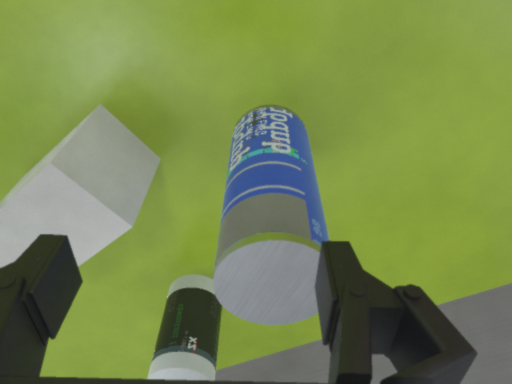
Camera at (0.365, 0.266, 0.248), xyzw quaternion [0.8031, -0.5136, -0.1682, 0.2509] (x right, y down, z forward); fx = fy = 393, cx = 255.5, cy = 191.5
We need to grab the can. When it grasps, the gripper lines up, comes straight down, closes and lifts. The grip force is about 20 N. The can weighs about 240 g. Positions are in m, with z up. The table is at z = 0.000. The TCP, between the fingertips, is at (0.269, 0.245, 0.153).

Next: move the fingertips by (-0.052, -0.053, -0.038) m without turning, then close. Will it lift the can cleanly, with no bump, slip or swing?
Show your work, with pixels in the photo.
Open fingertips: (190, 303) and (348, 306)
Their height above the table: 0.115 m
Way in: clear.
The fingers overlap it by 0.019 m from their tips.
They meet a corner or a slope.
That's too steep for friction to hold.
Answer: No

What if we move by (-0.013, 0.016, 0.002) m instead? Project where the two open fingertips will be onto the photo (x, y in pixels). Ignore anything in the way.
(18, 272) and (258, 278)

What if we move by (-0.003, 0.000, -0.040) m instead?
(111, 195) and (303, 200)

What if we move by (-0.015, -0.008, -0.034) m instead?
(117, 231) and (306, 235)
